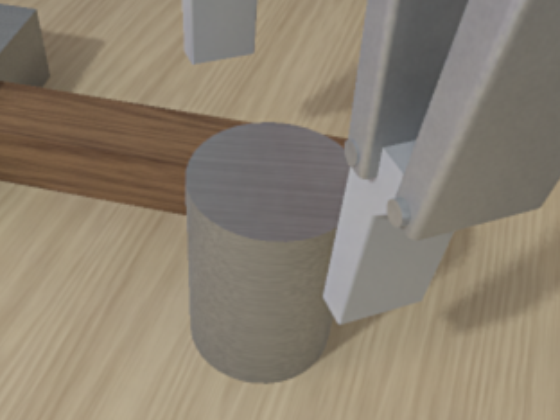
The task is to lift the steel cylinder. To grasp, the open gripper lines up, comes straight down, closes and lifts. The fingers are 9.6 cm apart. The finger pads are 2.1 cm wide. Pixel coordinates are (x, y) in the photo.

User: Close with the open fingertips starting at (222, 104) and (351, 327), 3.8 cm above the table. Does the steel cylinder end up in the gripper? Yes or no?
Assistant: Yes
